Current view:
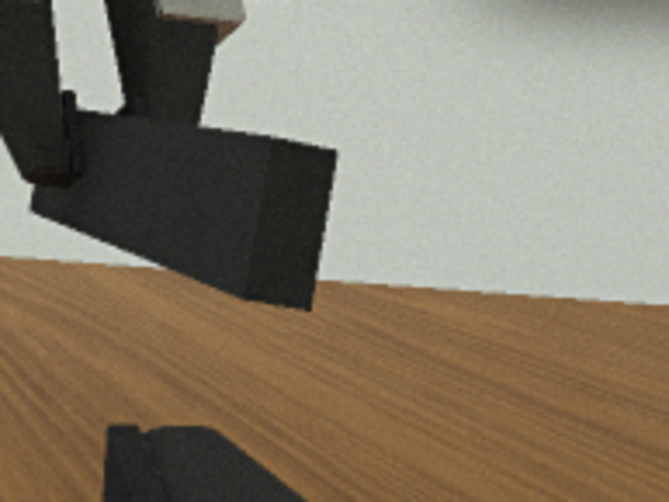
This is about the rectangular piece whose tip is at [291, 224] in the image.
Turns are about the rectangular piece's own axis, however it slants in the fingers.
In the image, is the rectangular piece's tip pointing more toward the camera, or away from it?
Toward

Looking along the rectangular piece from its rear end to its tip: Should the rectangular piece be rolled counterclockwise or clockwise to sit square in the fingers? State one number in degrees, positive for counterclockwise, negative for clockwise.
-6.0

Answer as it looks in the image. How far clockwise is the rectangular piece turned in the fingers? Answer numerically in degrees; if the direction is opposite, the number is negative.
+6.0
